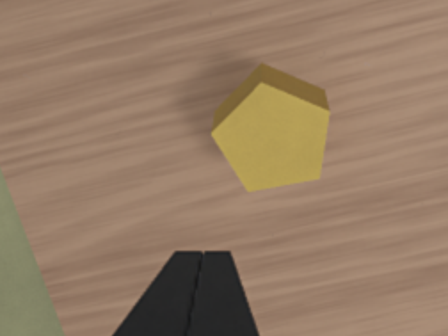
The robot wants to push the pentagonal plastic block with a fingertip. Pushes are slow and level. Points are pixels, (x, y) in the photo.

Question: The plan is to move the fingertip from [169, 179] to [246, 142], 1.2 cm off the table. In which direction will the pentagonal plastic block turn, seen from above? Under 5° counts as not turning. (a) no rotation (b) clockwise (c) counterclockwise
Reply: a

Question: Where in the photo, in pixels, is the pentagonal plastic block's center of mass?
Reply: [273, 128]

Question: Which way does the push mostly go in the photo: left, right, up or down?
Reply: right
